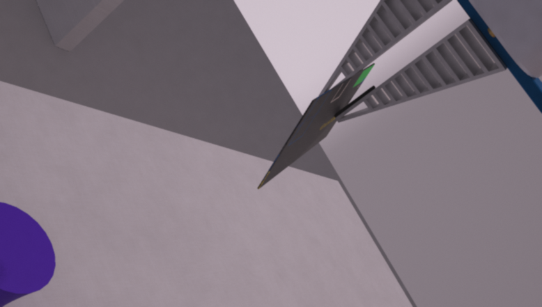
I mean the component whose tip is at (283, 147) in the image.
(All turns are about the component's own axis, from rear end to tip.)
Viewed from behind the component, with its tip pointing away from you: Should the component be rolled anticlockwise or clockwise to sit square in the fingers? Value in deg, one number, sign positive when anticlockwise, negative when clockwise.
+18

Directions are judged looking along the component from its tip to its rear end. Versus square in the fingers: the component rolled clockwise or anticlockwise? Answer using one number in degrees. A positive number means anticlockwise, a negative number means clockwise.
+18

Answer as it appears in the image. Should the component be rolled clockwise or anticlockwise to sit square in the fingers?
clockwise
